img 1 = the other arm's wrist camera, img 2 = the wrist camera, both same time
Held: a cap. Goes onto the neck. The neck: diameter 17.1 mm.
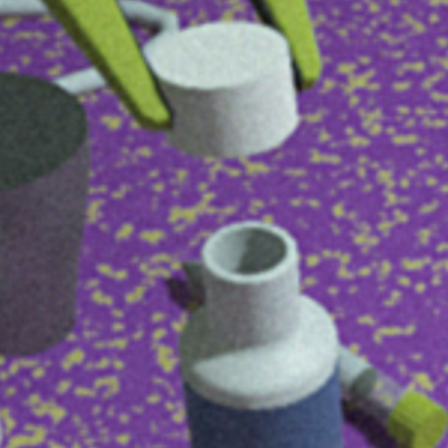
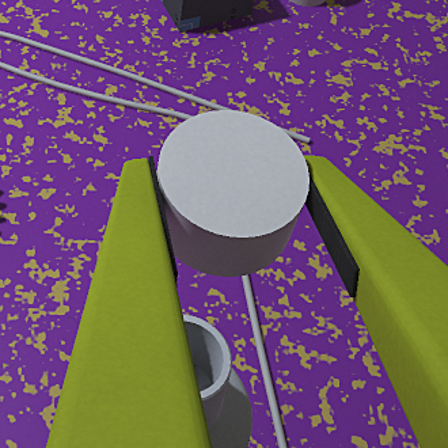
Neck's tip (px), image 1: (248, 250)
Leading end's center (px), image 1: (230, 125)
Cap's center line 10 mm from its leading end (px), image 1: (222, 72)
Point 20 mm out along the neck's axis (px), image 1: (240, 162)
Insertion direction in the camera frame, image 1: [-0.05, 0.73, 0.69]
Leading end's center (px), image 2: (220, 214)
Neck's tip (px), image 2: (184, 356)
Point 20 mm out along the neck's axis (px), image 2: (194, 300)
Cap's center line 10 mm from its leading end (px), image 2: (229, 182)
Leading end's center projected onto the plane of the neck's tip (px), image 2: (200, 319)
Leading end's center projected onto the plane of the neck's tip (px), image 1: (245, 280)

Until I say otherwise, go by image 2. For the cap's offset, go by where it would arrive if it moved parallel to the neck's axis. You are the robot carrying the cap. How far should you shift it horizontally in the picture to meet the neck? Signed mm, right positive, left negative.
-1.7 mm

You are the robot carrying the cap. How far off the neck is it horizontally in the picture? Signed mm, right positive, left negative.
+1.7 mm

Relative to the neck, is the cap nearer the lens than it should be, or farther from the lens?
Farther

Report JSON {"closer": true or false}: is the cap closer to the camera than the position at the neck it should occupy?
{"closer": false}

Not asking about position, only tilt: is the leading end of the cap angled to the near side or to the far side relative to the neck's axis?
Far side

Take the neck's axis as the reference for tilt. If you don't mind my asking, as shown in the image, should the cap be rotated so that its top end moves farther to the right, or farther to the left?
Its top end should move 2° farther to the left.

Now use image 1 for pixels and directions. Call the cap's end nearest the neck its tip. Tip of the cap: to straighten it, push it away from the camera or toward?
Away

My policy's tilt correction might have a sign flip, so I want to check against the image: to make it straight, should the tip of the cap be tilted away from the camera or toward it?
The tip should be tilted away from the camera.
